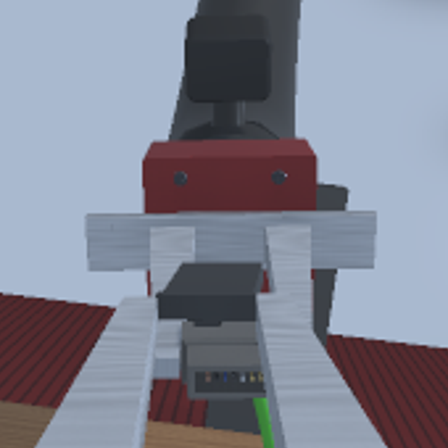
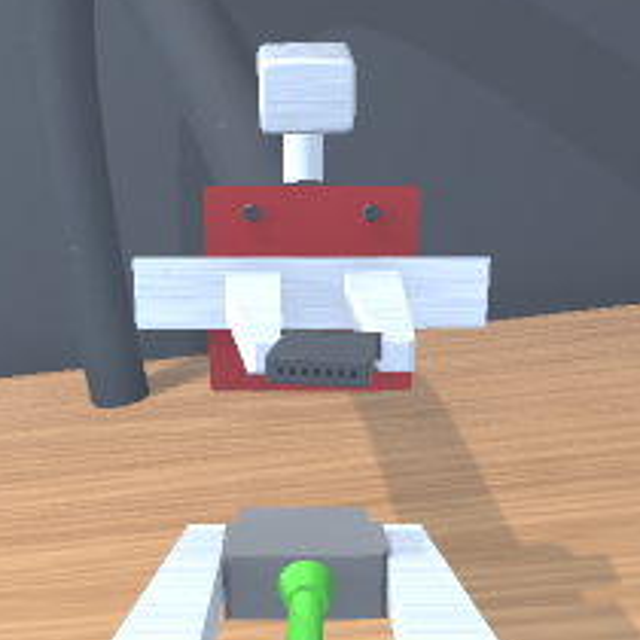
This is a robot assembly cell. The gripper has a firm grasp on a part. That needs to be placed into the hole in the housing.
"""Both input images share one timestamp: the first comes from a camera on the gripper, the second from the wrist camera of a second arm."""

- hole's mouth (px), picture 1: [234, 382]
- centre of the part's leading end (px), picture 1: [222, 271]
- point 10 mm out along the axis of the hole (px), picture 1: [236, 402]
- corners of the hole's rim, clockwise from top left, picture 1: [194, 371], [274, 370], [274, 392], [195, 393]
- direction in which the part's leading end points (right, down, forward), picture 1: [0.17, -0.29, 0.94]
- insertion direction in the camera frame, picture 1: [0.02, -0.33, 0.94]
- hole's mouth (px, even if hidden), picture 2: [302, 530]
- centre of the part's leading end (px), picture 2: [316, 372]
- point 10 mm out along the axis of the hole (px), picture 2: [300, 512]
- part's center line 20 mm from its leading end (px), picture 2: [329, 348]
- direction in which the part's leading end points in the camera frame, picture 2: [-0.12, 0.36, -0.93]
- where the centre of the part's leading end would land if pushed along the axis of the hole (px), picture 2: [317, 374]
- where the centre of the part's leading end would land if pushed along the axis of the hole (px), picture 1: [222, 269]
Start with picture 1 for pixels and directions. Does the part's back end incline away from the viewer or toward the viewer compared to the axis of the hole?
toward
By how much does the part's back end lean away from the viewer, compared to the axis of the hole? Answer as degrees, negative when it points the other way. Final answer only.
-2.9
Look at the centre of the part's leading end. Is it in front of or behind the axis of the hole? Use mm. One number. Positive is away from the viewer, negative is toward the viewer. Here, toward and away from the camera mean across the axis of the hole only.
-26.7
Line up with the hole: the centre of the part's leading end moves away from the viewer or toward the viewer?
away
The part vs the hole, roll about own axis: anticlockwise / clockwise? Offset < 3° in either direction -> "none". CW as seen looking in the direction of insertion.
none
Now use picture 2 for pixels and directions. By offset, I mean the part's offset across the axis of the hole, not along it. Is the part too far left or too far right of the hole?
right
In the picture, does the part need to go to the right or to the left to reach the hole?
It needs to go to the left.
